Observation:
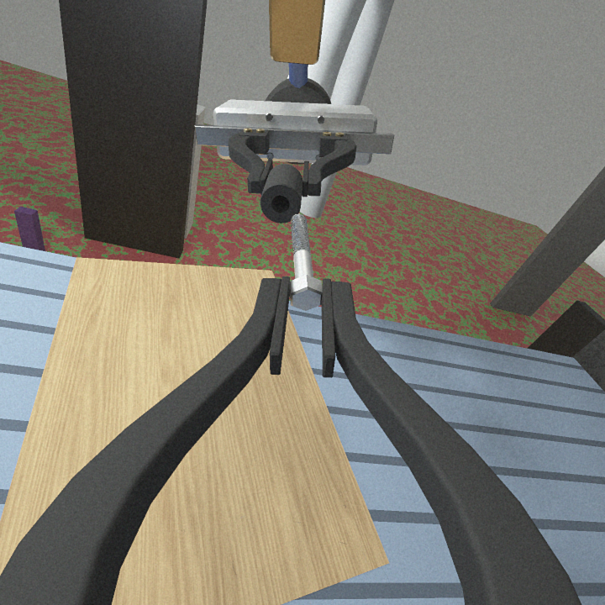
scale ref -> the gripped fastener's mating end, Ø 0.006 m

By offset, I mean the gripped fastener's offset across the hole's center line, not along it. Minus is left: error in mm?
8 mm

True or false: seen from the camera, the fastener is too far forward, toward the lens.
False

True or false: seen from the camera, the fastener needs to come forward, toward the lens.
True

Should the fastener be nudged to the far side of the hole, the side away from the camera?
No

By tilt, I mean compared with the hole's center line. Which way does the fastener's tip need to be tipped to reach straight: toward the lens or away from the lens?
Away from the lens, by 10°.

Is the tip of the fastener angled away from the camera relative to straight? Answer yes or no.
no

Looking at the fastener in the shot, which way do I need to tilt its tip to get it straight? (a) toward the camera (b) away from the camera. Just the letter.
b

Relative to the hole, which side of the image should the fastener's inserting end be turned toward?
Right

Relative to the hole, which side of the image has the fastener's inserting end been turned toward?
Left
